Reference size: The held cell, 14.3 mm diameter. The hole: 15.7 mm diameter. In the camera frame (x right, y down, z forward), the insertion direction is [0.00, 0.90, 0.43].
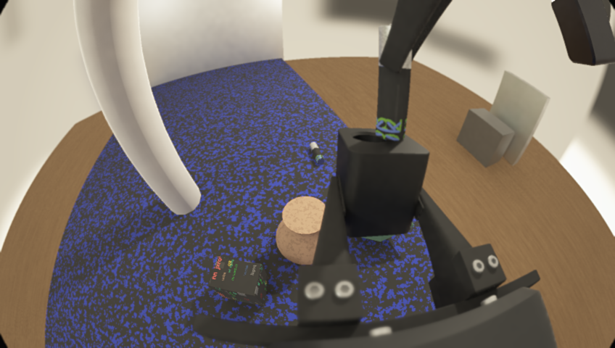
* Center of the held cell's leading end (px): (390, 135)
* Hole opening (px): (369, 136)
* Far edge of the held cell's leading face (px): (389, 130)
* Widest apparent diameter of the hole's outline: 33 px
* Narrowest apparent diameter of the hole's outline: 9 px
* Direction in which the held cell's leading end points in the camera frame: [0.05, 0.85, 0.53]
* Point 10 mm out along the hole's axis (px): (371, 115)
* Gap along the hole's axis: 0.9 mm
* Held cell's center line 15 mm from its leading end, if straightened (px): (393, 104)
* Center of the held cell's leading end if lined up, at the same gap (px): (369, 134)
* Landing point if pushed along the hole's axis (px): (389, 136)

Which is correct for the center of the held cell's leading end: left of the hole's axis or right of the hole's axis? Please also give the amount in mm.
9.8 mm right

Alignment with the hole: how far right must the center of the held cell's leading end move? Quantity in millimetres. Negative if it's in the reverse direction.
-9.8

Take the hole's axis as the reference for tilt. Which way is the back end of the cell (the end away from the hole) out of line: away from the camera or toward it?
Toward it

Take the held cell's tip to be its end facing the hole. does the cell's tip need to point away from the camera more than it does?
no
